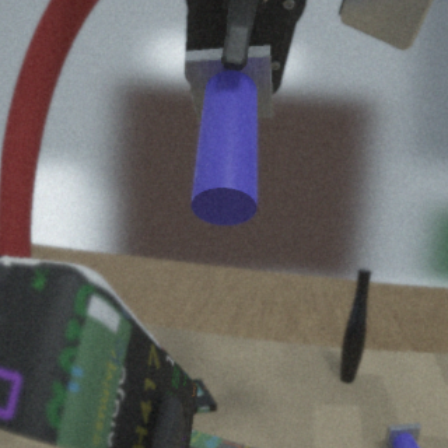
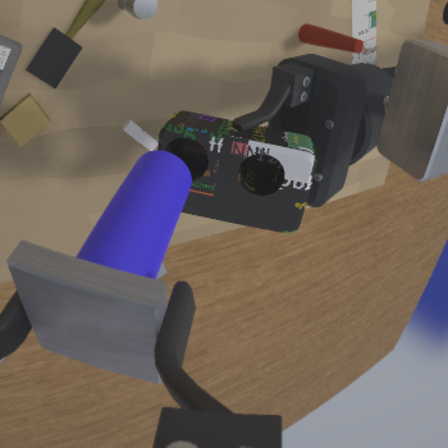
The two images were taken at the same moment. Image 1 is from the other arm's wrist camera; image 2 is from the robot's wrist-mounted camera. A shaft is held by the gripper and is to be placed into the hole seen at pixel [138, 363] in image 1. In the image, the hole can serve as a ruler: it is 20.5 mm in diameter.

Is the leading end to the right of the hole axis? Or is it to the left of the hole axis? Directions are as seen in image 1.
Right
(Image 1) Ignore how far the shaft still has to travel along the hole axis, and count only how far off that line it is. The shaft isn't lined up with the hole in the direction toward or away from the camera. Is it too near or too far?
Too near
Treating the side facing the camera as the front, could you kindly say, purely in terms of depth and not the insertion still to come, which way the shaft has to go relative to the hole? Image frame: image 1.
Toward the back
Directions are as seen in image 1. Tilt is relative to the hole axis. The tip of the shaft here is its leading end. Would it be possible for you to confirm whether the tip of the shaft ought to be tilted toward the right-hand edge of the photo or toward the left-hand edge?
It ought to be tilted toward the left-hand edge.
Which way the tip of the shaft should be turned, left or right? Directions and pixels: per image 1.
It should be turned to the left.
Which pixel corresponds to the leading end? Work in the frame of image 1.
(223, 207)
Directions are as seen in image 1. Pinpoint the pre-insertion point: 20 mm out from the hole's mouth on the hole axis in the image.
(154, 291)
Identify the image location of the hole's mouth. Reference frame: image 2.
(185, 159)
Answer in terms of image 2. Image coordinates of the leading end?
(162, 176)
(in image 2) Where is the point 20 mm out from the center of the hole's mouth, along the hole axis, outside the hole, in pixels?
(173, 180)
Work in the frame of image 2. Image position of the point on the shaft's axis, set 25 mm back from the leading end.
(136, 227)
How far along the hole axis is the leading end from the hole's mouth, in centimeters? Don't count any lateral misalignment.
4.65 cm
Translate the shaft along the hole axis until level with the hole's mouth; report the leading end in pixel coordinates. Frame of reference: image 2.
(195, 127)
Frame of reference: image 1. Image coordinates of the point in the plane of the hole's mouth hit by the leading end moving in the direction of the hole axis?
(197, 369)
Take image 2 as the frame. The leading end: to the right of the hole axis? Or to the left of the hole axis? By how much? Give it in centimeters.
0.55 cm right
